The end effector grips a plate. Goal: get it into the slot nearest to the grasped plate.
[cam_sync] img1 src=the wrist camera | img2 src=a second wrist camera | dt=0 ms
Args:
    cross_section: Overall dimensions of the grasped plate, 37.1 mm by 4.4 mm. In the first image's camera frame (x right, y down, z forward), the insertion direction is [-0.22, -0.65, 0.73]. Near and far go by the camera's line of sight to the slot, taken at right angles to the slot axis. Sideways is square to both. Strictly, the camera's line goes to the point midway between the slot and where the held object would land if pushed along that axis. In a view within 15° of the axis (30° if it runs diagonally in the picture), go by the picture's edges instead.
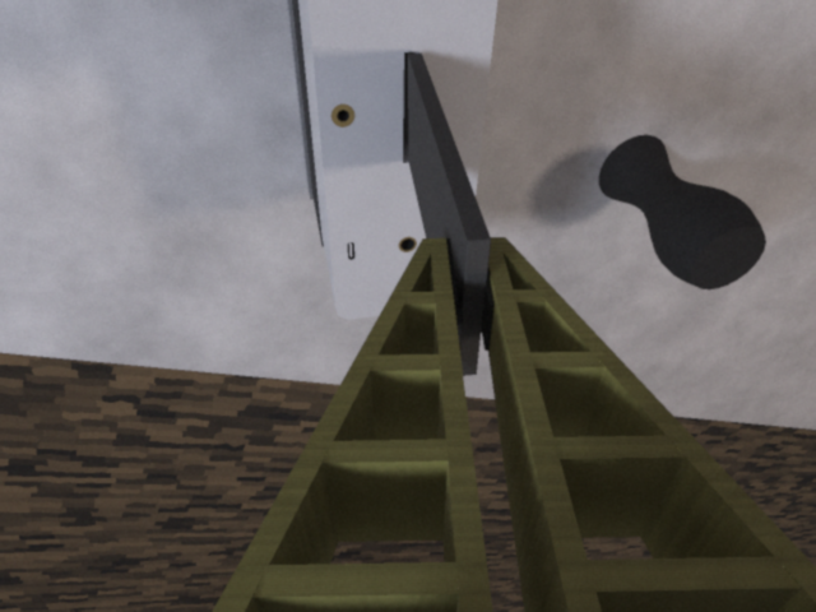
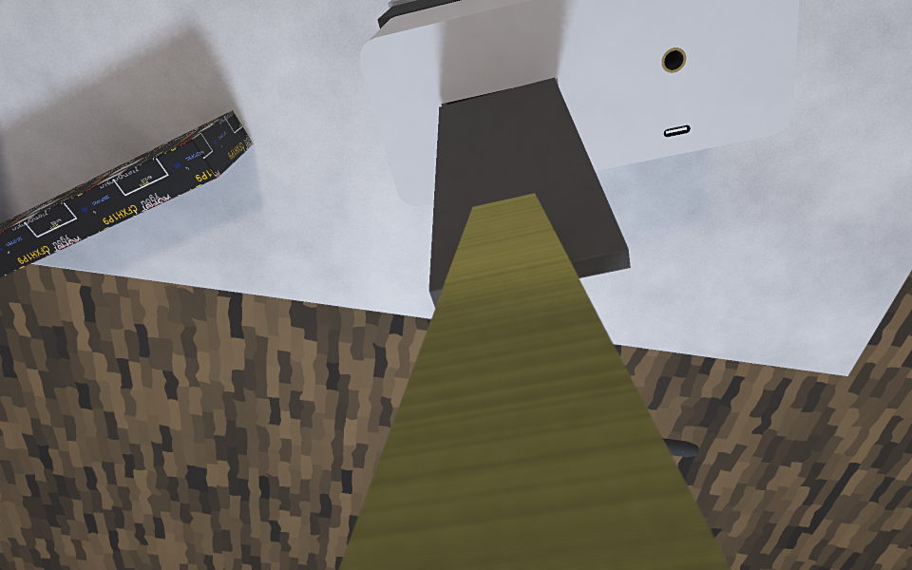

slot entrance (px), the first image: (410,110)
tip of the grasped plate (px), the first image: (414,111)
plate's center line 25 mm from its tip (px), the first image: (424,146)
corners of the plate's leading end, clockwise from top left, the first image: (407,53), (421,52), (421,162), (408,163)
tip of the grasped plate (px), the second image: (497,98)
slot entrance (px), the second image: (500,98)
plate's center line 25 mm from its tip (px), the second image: (502,128)
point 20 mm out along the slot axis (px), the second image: (502,114)
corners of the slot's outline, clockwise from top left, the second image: (441,103), (557,77), (559,93), (444,118)
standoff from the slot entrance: 2.8 mm
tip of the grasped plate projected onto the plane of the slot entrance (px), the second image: (497,96)
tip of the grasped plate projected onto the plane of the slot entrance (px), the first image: (413,108)

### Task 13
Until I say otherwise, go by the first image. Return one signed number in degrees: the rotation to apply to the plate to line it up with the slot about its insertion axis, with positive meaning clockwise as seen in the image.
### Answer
1.8

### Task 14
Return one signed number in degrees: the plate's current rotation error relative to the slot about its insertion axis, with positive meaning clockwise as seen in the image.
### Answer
-1.8

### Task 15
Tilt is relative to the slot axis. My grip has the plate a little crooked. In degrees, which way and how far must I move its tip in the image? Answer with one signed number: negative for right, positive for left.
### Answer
5.6°

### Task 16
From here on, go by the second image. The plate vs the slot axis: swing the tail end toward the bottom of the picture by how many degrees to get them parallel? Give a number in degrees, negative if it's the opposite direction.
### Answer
-5.9

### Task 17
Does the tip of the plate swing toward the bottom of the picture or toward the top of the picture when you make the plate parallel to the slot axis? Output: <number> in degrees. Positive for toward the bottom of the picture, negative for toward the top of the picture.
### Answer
5.9
